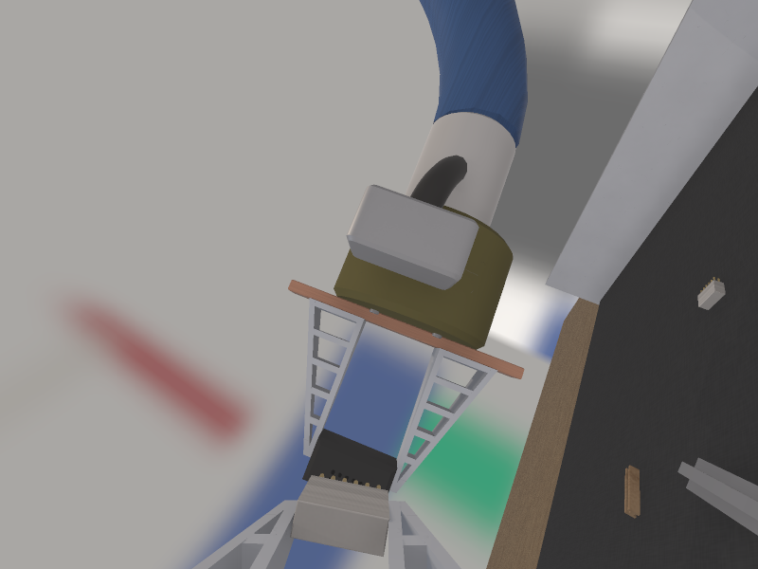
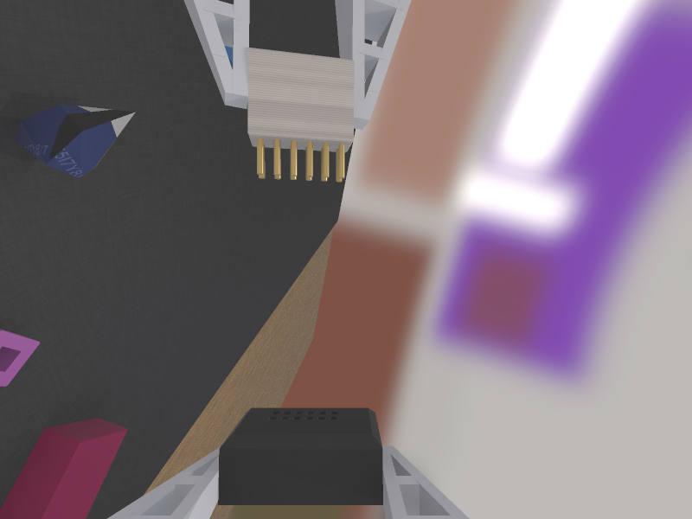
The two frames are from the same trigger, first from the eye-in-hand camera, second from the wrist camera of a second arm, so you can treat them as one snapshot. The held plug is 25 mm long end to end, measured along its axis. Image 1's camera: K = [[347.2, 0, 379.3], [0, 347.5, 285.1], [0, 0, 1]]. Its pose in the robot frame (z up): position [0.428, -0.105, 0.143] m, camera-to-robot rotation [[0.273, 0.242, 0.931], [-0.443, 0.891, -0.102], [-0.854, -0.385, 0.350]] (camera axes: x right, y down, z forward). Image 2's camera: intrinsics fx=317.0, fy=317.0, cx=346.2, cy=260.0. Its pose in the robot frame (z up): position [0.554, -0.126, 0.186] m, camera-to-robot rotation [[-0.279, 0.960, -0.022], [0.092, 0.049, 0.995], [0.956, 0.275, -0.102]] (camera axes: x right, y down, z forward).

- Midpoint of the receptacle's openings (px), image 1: (348, 483)
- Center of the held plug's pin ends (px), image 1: (349, 487)
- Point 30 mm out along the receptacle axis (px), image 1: (340, 517)
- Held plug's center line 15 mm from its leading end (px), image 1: (344, 509)
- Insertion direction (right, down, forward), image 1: [0.02, 0.13, 0.99]
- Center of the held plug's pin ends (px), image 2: (301, 177)
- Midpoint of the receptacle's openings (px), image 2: (304, 415)
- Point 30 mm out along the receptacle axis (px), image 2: (304, 312)
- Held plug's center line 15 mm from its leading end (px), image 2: (301, 109)
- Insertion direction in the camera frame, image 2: [0.00, 1.00, -0.05]
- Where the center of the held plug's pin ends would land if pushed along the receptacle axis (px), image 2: (299, 467)
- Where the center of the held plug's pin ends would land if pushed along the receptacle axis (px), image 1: (363, 428)
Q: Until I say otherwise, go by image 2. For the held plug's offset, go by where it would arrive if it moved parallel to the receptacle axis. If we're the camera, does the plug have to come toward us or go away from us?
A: away from us
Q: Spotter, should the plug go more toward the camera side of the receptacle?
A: No
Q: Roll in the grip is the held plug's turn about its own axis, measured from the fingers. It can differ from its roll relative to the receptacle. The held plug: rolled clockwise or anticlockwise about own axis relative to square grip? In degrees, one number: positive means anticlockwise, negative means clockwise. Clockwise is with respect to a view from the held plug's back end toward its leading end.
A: -10
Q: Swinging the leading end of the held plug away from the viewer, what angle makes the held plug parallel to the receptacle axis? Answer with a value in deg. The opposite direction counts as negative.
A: -4
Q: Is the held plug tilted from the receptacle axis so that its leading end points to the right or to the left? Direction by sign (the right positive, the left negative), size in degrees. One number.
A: 0
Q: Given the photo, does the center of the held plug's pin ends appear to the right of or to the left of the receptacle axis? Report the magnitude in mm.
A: Left, 1.0 mm
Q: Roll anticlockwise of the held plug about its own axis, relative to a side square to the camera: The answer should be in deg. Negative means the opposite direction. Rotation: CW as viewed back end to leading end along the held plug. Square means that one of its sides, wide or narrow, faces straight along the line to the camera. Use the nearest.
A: 3
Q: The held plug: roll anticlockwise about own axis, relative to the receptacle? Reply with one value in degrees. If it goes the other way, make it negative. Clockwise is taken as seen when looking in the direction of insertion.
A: 11
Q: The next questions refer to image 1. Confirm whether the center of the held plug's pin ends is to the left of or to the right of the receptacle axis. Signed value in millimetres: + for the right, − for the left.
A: 0.5
